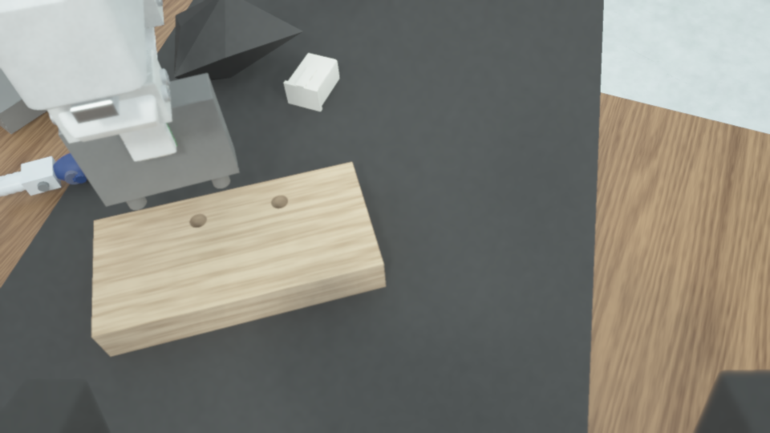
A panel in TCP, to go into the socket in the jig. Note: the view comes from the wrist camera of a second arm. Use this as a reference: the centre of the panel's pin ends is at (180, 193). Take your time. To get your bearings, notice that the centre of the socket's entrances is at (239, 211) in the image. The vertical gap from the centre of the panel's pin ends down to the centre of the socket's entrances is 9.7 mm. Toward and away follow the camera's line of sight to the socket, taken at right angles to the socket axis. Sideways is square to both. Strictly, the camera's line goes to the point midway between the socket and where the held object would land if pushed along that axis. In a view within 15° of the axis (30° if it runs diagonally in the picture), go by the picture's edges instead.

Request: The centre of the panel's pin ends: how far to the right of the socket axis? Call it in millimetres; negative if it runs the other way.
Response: -20.3

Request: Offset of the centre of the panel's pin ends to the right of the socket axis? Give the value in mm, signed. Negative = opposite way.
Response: -20.3

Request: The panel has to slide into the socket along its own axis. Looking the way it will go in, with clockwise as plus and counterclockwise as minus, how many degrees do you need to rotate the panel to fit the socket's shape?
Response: +2°

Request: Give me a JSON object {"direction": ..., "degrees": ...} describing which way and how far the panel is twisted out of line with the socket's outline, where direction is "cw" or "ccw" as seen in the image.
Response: {"direction": "ccw", "degrees": 2}

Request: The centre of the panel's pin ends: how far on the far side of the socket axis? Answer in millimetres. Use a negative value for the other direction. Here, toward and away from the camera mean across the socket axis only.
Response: 14.6

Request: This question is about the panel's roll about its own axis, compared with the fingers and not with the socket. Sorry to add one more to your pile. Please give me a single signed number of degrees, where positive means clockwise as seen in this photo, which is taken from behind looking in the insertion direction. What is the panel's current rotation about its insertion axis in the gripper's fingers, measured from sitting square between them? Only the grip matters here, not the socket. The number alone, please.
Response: -2

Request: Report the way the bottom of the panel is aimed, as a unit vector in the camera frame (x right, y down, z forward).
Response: [0.04, 0.60, 0.80]

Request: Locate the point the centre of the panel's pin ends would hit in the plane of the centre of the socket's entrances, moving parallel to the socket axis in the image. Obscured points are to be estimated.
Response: (187, 206)
